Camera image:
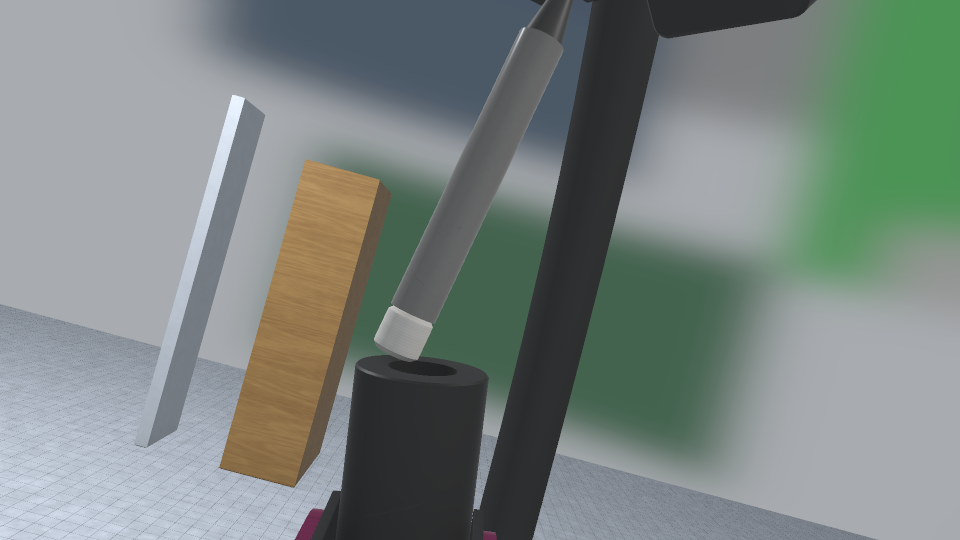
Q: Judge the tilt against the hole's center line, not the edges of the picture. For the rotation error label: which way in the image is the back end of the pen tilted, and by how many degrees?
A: Right, 19°
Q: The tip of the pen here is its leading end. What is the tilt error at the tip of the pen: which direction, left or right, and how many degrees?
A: Left, 19°
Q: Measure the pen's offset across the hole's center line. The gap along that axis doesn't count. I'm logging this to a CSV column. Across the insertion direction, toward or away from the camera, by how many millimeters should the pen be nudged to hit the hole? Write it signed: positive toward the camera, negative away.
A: 5.0
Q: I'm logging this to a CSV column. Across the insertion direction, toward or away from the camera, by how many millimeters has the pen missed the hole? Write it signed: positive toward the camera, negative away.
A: -5.0
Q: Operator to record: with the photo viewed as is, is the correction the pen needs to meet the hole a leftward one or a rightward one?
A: Rightward
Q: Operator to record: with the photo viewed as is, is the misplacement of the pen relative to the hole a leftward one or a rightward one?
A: Leftward
